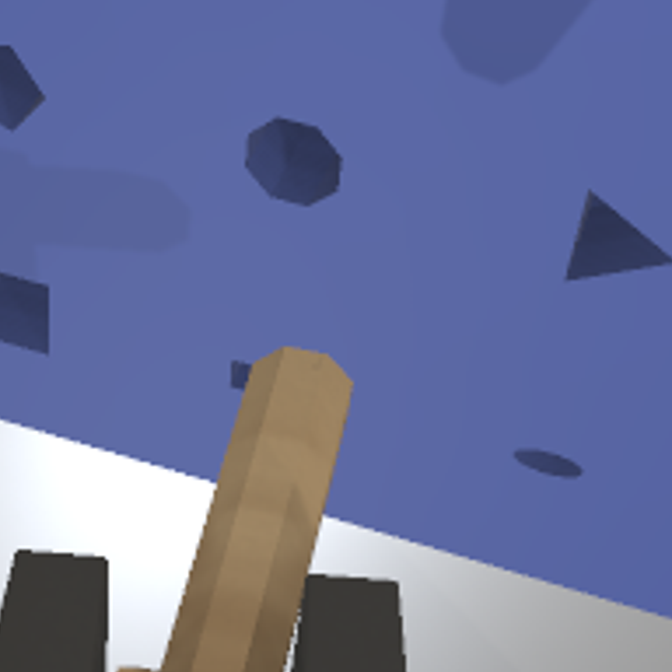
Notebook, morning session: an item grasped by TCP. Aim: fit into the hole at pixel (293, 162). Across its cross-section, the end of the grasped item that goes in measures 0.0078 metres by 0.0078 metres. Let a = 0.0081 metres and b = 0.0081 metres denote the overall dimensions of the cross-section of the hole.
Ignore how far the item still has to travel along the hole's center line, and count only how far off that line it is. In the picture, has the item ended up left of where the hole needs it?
No
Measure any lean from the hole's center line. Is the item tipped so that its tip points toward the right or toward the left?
Its tip points toward the left.
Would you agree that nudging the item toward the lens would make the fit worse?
No
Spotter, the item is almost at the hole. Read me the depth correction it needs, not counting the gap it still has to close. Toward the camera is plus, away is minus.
+2.9 mm
